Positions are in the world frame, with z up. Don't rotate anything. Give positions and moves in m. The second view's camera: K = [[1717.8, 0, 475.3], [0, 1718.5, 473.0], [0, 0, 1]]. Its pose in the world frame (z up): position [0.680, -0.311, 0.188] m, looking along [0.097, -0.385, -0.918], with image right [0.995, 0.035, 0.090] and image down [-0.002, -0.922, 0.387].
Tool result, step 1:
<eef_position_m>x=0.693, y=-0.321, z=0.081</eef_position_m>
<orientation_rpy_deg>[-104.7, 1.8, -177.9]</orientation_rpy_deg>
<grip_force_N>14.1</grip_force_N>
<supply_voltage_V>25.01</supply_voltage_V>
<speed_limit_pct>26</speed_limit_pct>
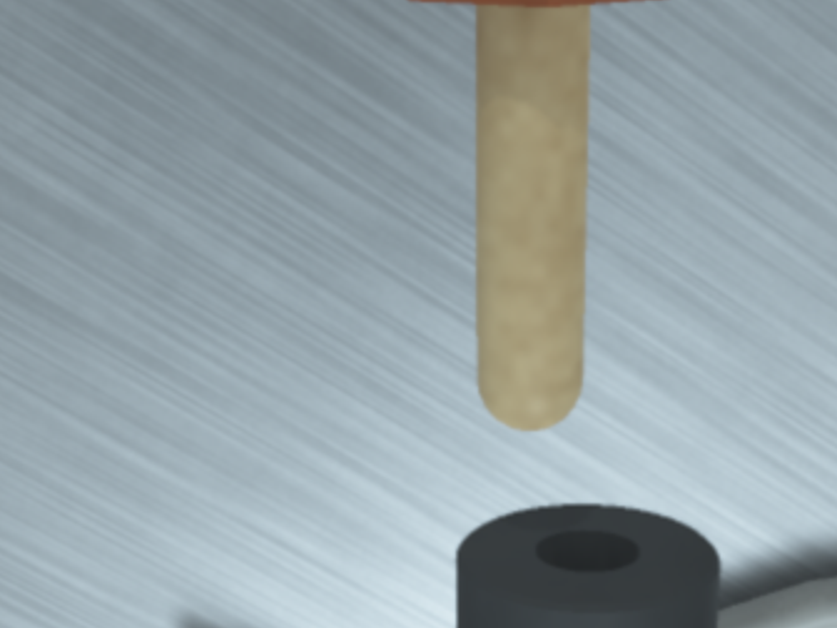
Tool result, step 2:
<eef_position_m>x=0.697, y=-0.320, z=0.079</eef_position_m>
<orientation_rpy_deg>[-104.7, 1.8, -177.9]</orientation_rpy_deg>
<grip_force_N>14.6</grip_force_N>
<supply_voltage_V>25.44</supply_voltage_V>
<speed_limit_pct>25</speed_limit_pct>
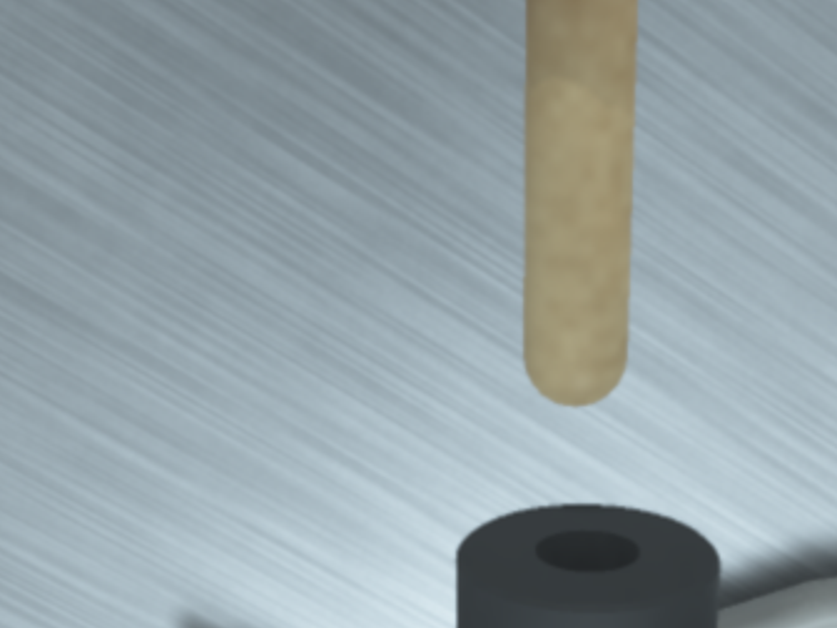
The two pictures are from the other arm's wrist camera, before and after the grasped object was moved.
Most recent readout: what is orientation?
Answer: [-104.7, 1.8, -177.9]

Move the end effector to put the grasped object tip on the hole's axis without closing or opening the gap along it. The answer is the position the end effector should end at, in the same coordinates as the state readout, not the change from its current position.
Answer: x=0.698, y=-0.320, z=0.080
